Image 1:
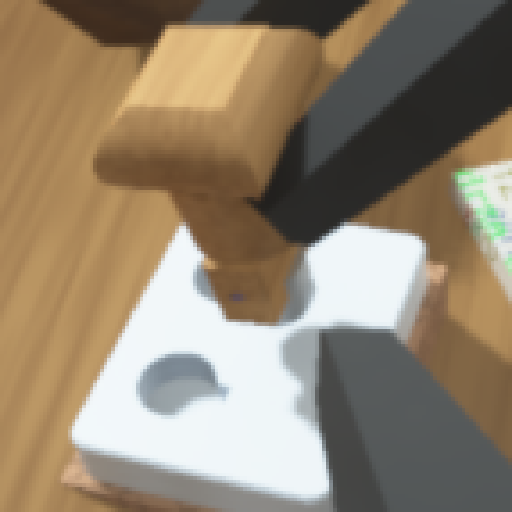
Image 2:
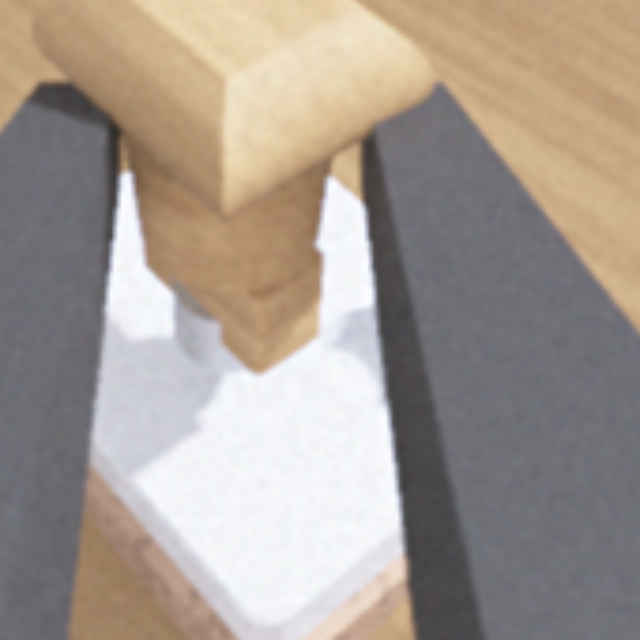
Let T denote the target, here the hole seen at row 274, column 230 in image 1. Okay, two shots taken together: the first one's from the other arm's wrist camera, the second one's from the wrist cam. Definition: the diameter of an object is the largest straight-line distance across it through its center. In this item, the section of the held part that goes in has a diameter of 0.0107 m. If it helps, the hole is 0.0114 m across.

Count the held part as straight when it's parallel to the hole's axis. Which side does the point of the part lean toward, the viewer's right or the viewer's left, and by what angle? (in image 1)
The viewer's right, 6.6°
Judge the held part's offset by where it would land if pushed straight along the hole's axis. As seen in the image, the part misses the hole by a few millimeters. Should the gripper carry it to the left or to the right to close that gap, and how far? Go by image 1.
To the left, 6.1 mm
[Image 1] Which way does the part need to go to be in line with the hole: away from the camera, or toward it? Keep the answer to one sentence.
It needs to go away from the camera.
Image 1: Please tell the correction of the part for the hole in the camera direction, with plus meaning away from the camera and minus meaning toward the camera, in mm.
+12.4 mm
